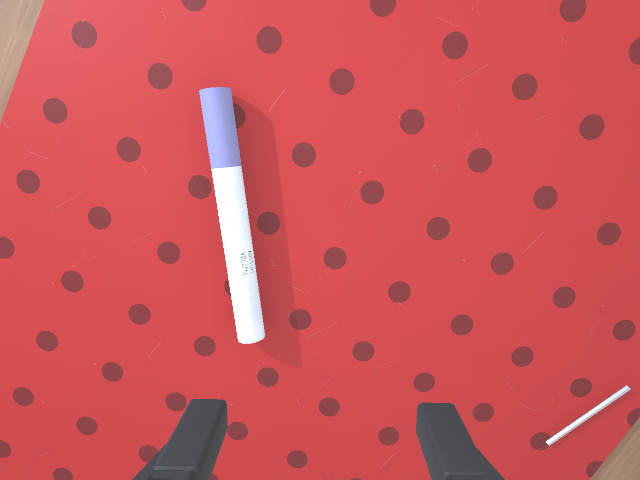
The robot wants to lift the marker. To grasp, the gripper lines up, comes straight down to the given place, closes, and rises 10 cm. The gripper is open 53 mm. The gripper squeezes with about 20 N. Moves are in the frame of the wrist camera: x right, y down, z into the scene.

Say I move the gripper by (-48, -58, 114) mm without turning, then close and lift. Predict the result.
It's held firmly, and lifts cleanly.

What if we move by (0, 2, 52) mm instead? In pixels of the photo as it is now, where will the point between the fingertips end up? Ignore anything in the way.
(321, 366)

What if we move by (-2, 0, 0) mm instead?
(313, 416)
